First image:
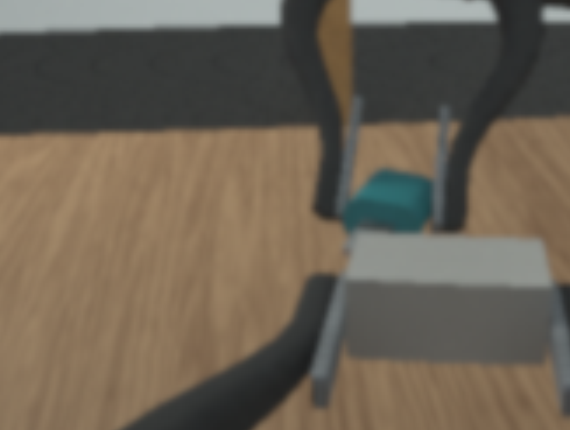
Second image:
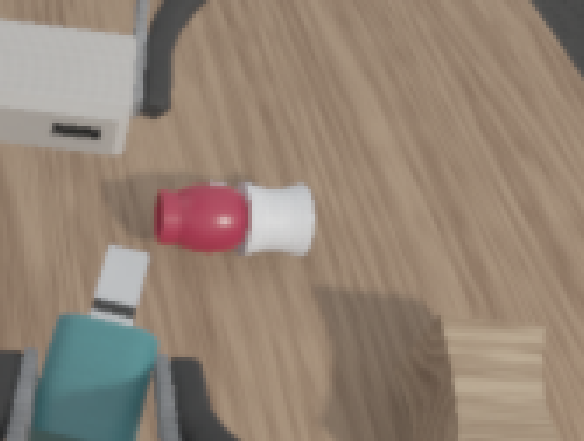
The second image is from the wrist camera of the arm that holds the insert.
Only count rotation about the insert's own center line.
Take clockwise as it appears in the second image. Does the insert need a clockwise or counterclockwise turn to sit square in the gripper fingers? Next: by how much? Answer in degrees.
0°
